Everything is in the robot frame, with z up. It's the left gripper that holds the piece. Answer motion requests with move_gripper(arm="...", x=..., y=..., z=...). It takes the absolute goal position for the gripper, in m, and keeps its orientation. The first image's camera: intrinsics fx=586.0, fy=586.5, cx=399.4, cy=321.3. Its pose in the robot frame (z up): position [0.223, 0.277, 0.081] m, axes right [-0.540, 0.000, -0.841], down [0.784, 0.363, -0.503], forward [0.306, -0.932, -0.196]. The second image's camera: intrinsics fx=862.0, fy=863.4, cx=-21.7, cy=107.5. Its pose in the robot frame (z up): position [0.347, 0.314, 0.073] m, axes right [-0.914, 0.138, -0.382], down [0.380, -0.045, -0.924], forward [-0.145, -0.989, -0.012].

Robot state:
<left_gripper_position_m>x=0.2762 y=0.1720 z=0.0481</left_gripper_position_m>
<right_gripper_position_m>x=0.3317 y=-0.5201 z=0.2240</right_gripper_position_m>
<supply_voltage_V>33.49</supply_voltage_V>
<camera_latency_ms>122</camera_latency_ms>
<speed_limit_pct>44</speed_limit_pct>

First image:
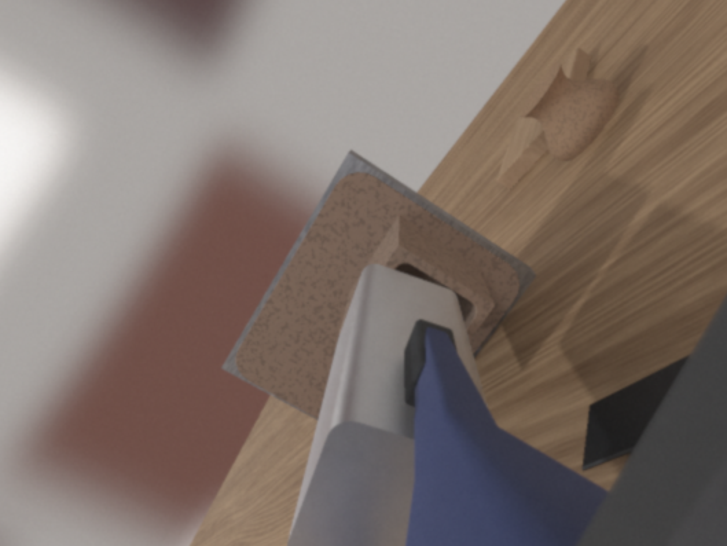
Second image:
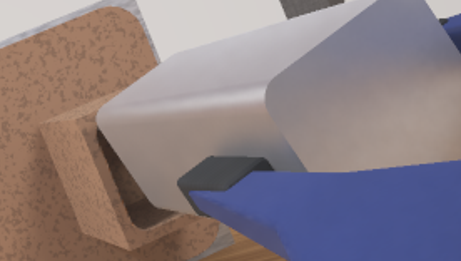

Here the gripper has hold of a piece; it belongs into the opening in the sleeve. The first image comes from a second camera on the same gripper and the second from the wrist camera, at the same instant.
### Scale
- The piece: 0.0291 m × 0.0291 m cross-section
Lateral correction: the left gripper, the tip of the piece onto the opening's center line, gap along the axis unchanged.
move_gripper(arm="left", x=0.2765, y=0.1720, z=0.0409)
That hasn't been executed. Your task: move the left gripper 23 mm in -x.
move_gripper(arm="left", x=0.2532, y=0.1720, z=0.0481)
